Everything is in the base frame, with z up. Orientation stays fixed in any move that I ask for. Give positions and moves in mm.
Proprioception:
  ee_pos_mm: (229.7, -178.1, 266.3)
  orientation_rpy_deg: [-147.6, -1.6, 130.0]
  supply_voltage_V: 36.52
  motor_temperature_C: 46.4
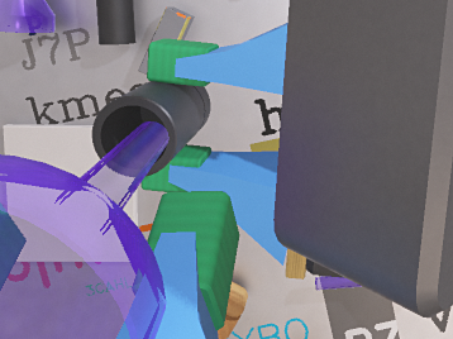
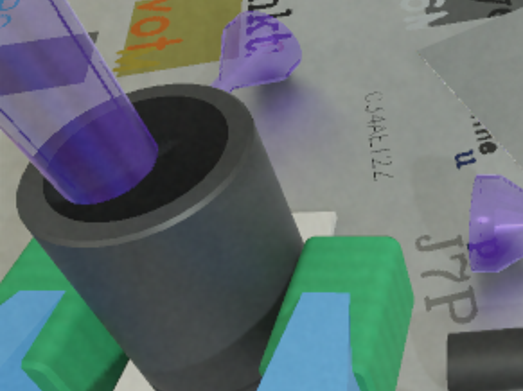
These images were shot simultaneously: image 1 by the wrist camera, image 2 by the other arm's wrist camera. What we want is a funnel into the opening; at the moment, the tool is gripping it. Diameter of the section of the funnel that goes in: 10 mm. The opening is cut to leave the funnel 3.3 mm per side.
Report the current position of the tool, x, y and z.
(229.7, -178.1, 266.3)

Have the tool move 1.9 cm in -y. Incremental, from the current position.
(0.0, -19.0, 0.0)

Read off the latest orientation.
[-147.6, -1.6, 130.0]
